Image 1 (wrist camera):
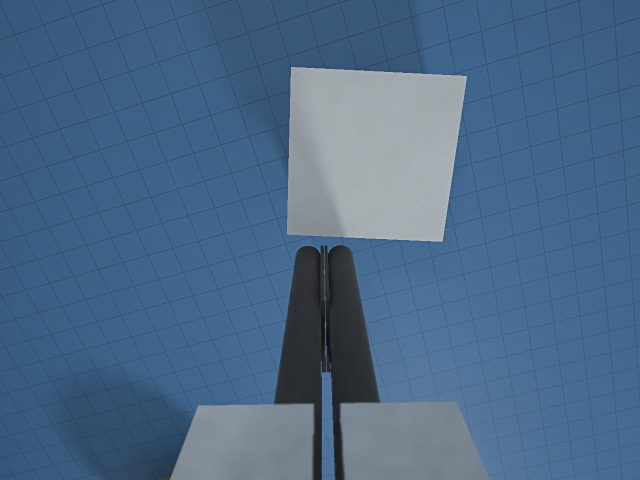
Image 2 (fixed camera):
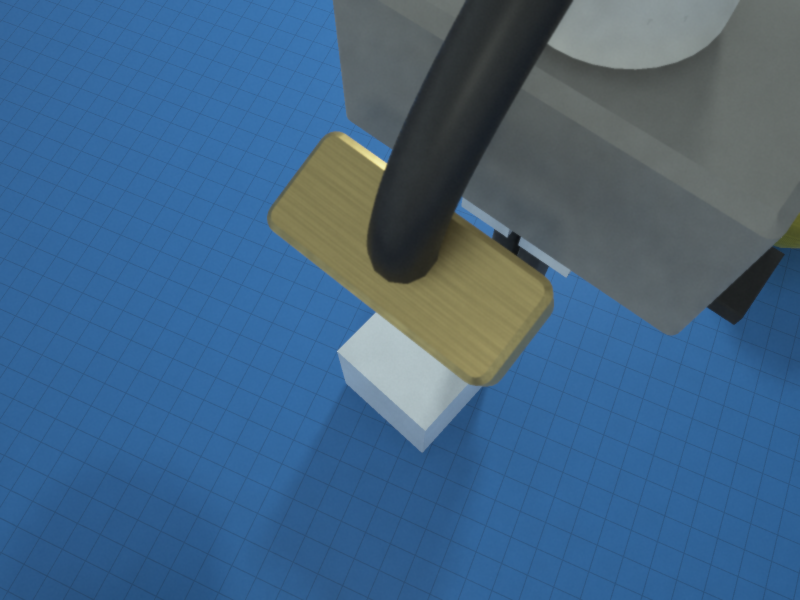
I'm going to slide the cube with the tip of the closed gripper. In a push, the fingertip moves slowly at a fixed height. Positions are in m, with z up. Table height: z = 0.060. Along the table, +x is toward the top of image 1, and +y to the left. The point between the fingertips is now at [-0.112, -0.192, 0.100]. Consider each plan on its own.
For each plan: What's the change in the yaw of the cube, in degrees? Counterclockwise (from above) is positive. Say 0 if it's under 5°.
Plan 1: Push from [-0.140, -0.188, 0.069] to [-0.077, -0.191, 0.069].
-27
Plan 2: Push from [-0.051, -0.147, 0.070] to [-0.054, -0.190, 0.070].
-16
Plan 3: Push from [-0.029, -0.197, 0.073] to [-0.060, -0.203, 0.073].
0
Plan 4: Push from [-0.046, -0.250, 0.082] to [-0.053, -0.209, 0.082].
32
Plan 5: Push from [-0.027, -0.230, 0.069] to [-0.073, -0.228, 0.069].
-42
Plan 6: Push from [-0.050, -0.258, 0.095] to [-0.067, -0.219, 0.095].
0
